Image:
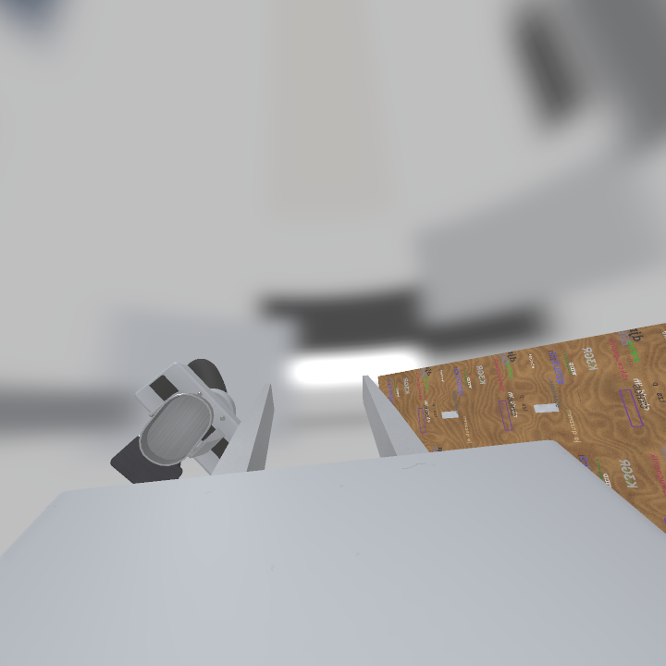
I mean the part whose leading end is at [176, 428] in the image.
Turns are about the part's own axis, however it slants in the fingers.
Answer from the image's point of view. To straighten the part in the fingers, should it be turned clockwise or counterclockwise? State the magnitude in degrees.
12° clockwise
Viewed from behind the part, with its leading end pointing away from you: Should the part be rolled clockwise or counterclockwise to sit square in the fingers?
Counterclockwise
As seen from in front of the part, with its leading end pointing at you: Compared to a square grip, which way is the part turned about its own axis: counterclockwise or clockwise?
Counterclockwise
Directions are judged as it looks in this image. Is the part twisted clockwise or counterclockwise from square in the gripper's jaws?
Counterclockwise
